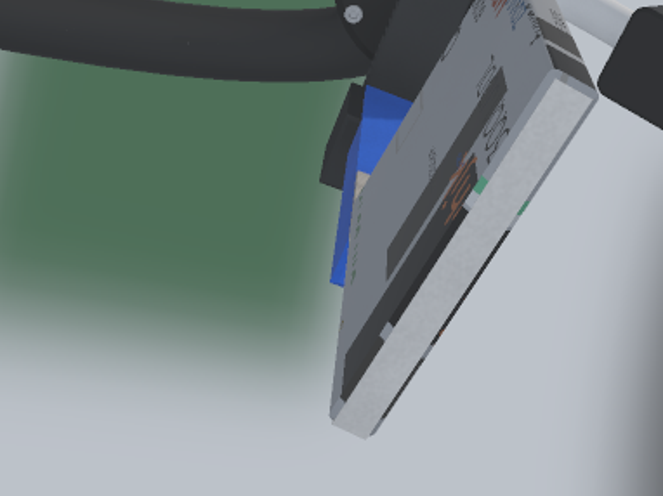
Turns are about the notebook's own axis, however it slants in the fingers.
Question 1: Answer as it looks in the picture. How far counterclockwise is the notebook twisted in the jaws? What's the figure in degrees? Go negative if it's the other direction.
-7
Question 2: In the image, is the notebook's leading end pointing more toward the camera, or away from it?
toward
